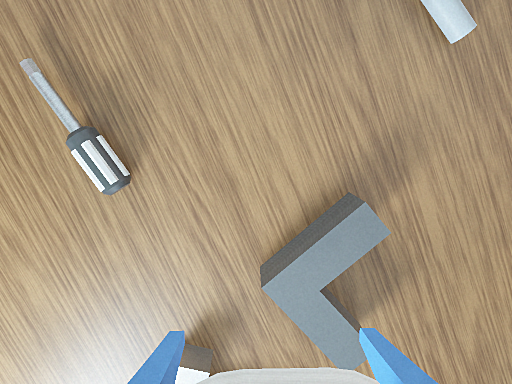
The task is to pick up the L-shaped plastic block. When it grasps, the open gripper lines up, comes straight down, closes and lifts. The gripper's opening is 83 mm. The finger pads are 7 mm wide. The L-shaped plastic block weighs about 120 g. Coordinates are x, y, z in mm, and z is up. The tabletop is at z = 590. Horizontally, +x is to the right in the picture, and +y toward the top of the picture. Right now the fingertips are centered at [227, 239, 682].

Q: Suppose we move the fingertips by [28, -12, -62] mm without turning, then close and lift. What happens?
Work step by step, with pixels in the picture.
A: Open fingertips: [245, 294] and [368, 292]
Their height above the table: 30 mm
Way in: clear.
The fingers overlap it by 4 mm from their tips.
Width at the pads: 39 mm
Once gripped, the pads press on it about 25° from head-on.
Weight: about 120 g
Center of mass: [322, 280], 19 mm horizontally from the middle of where it's gripped
The pads can hold that.
Answer: It's held firmly, and lifts cleanly.
